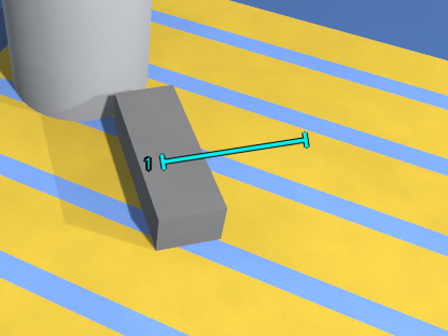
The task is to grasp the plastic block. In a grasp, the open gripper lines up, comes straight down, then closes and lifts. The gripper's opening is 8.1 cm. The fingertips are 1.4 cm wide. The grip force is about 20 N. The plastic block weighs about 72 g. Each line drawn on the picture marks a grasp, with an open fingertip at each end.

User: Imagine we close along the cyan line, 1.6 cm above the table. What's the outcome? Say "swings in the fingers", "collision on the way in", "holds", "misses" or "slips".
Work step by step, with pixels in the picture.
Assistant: Open fingertips: (162, 162) and (305, 139)
Way in: a finger hits the plastic block at (158, 139).
Answer: collision on the way in
